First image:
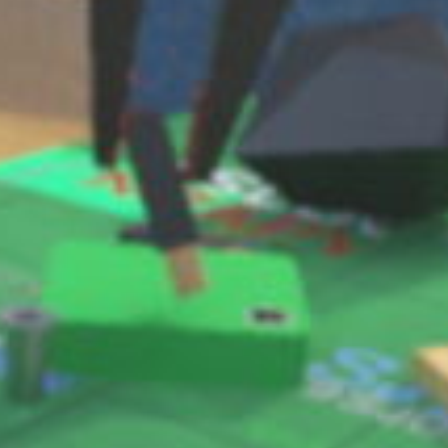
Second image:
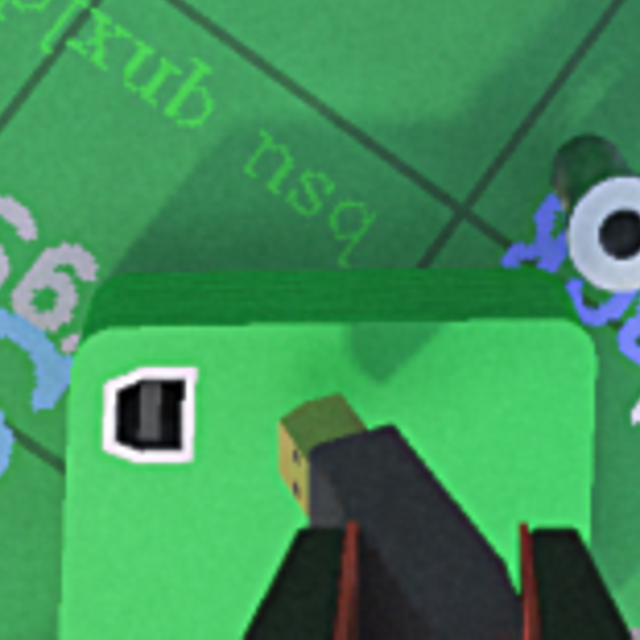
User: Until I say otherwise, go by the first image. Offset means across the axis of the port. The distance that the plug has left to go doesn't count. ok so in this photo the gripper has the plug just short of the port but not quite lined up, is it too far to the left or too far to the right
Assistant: too far to the left
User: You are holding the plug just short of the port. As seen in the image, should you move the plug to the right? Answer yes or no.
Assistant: Yes
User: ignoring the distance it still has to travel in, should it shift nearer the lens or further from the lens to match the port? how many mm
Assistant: further from the lens, 1.6 mm
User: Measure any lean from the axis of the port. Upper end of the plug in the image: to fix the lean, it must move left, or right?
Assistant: right
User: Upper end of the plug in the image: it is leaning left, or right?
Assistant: left
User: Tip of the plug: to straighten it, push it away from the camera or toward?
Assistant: Toward
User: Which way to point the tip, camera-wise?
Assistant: Toward the camera.
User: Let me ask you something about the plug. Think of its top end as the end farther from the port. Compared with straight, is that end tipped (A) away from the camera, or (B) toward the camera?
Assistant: B
